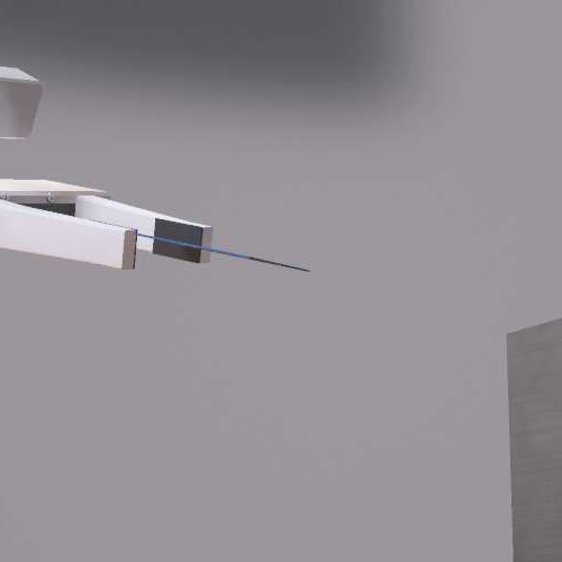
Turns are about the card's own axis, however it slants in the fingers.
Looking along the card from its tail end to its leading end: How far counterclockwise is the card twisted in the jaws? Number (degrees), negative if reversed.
10
